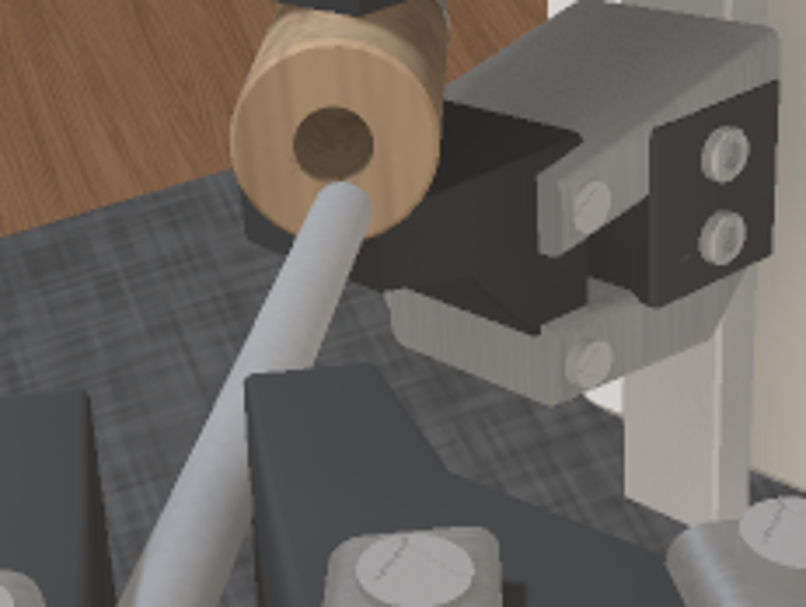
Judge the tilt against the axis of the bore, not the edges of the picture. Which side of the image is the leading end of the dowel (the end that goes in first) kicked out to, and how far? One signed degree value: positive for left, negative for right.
-4.7°

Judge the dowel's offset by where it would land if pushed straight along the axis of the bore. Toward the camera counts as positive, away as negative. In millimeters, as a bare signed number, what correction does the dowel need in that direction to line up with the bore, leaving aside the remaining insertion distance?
2.9

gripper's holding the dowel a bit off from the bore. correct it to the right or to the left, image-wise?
to the left

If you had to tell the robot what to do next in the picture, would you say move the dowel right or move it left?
I'd say move it left.
